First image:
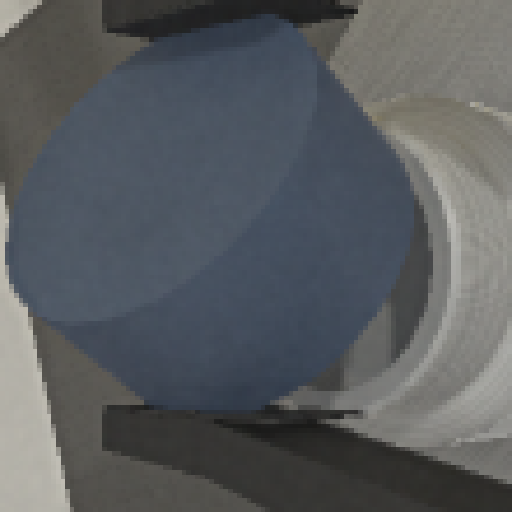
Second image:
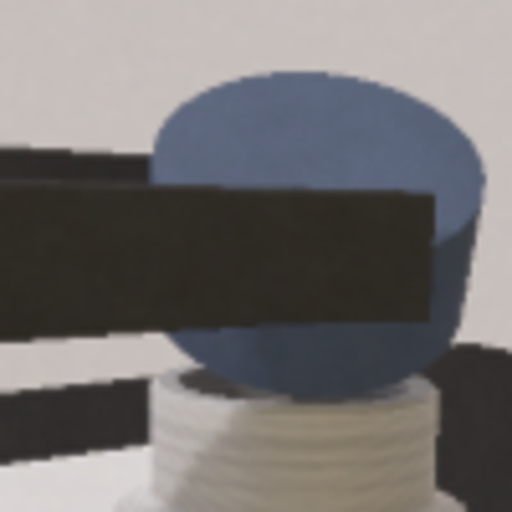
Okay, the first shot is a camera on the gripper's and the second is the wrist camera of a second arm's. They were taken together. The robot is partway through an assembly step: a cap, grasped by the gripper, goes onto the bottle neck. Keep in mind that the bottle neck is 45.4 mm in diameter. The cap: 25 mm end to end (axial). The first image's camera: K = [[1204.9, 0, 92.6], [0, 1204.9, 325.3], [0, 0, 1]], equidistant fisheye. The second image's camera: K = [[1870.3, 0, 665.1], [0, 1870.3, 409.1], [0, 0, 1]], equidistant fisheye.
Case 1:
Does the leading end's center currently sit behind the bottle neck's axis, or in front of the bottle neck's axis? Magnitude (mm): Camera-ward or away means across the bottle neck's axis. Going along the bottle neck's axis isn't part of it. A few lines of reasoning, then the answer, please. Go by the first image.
The first image: leading end at (257, 263), bottle neck at (327, 265)
The second image: leading end at (305, 291), bottle neck at (294, 381)
Let g be the gap along the axis, d the offset away from the first image's camera, and s the offset downward in the first image
s ≈ 0.4 mm
In the first image it looks 9.8 mm out along the axis: 0.62 g + 0.78 d = 9.8
In the second image it looks 14.1 mm out along the axis: 0.98 g + 0.01 d + 0.17 s = 14.1
Solving: g = 14.3 mm, d = 1.2 mm
Answer: Behind, 1.2 mm
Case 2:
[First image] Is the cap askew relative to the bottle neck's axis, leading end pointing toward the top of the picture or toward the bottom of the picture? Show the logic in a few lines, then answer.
Leading end at (257, 263)
20 mm back along its center line: (172, 178)
If it were straight, that would be at (153, 258)
The difference has a component of 80.9 px toward the top of the picture
At about 7.75 px/mm, that's 80.9 / 7.75 = 10.4 mm
Its tail end leans asin(10.4 / 20) = 31° that way, so its leading end points toward the bottom of the picture
Answer: Down
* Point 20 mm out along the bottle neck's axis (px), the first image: (236, 259)
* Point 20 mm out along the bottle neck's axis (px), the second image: (299, 254)
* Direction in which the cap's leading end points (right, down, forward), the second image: [-0.20, 0.74, 0.64]
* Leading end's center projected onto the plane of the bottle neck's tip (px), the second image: (302, 381)
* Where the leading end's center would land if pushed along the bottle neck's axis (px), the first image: (320, 267)
